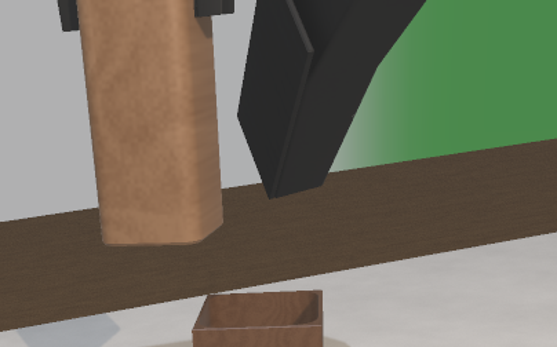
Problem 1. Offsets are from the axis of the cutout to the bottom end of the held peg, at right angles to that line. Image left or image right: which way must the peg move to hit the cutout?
Image right

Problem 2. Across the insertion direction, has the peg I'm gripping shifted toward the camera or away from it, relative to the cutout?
It has shifted away from the camera.

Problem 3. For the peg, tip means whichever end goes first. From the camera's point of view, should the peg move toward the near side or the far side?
Toward the near side.

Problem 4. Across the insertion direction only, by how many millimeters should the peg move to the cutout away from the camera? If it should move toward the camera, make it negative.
-19.4 mm
